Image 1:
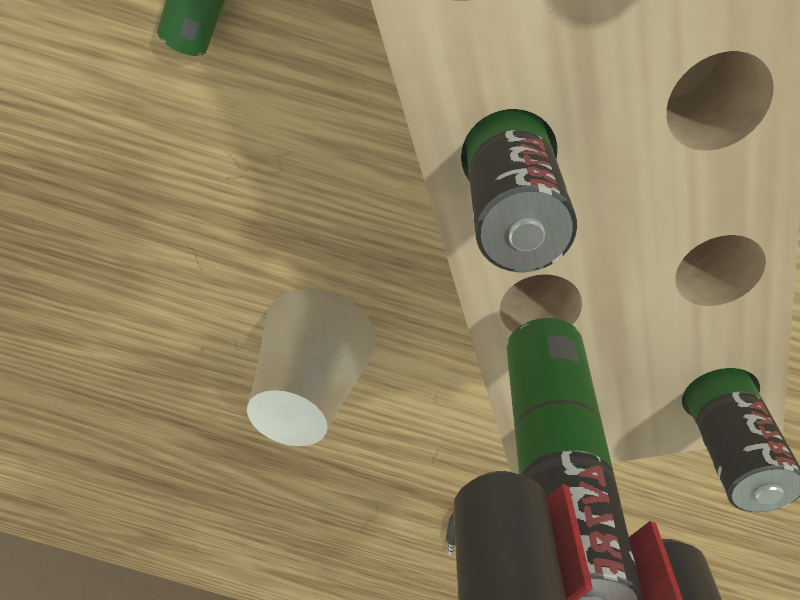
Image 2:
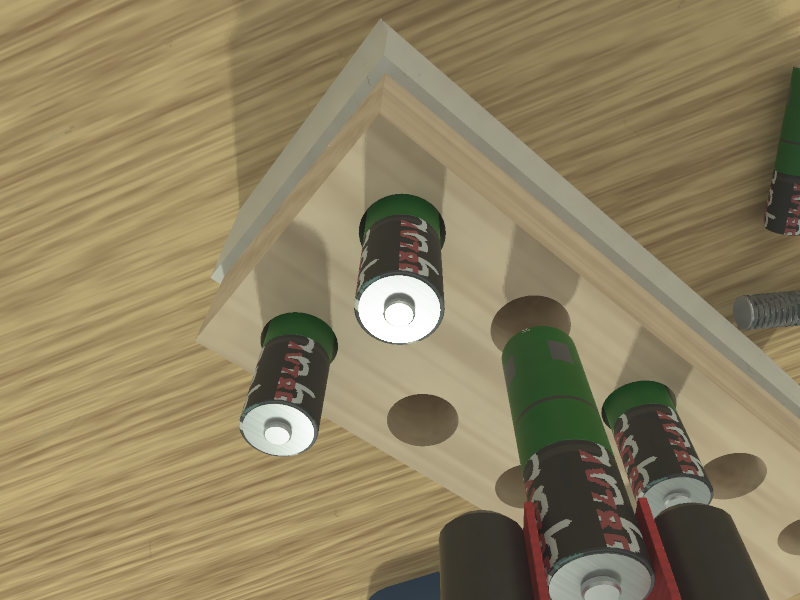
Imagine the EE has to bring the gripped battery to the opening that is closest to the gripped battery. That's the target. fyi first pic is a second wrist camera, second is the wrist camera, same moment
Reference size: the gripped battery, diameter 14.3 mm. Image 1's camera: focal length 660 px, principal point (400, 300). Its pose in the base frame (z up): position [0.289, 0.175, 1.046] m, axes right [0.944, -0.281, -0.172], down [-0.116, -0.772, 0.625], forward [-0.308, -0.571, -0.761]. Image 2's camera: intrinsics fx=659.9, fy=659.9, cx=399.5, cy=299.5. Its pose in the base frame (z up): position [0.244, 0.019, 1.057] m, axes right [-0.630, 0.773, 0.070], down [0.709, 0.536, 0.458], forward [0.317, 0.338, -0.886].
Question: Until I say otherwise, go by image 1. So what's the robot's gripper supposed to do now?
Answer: Shift the gripped battery 0.1 cm to the right. Then slide it straight in.

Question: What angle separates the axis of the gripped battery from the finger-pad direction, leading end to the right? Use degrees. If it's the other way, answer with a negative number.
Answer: 0.1

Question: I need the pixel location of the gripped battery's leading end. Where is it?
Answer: (544, 344)

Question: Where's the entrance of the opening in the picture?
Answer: (540, 307)

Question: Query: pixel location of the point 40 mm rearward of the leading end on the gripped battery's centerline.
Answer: (575, 535)

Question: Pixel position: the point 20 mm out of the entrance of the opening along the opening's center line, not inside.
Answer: (555, 376)

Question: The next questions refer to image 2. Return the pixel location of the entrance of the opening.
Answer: (530, 328)

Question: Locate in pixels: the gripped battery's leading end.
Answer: (538, 355)

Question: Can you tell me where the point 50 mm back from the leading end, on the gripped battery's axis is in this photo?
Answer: (599, 586)

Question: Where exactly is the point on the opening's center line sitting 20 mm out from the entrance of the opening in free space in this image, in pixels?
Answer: (546, 393)

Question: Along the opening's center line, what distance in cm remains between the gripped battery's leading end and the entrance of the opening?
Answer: 1.0 cm

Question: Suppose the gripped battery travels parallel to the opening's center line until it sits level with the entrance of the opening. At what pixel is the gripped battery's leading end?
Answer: (530, 324)

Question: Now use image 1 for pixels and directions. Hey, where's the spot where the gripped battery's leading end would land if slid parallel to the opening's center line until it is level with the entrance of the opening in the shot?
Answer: (537, 311)

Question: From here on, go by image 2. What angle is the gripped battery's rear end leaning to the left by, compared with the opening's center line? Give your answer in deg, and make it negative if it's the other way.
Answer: -0.6

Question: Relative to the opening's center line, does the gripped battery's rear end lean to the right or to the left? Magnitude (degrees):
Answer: right, 0.6 deg
